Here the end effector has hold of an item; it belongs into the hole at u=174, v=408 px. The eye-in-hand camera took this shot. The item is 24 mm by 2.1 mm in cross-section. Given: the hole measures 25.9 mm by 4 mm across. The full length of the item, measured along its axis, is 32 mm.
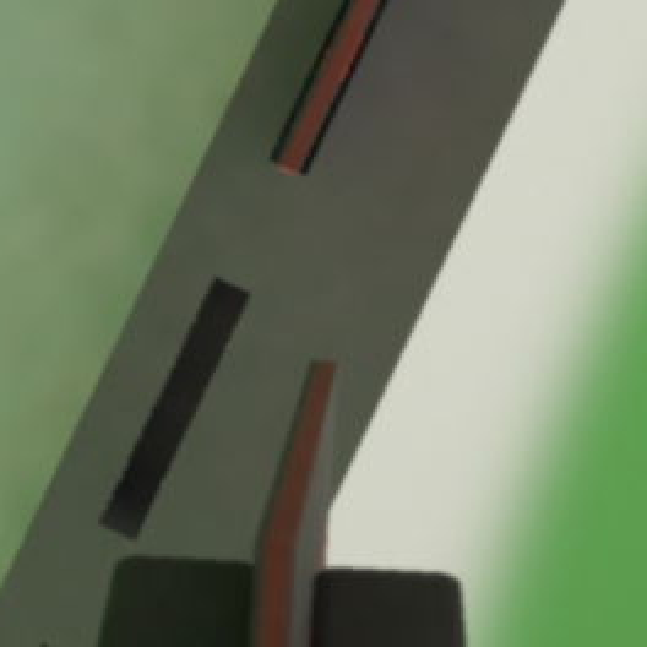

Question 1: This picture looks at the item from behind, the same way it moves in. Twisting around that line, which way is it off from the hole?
Counterclockwise.
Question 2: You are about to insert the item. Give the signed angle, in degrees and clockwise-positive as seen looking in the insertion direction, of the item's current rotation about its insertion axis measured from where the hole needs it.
-22°
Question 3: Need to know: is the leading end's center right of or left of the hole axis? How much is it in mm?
right, 13.9 mm
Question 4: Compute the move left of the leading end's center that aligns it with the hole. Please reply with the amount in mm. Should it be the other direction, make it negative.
13.9
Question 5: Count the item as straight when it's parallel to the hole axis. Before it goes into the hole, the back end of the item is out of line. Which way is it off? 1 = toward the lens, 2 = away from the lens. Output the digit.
2
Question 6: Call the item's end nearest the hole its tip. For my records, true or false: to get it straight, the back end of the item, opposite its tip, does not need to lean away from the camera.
True
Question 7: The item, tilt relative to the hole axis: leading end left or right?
right
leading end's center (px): (316, 512)
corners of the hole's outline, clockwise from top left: (213, 275), (251, 293), (135, 541), (97, 523)
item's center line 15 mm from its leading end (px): (296, 608)
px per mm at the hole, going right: 10.5
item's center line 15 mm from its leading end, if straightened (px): (315, 592)
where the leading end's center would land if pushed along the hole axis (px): (317, 435)
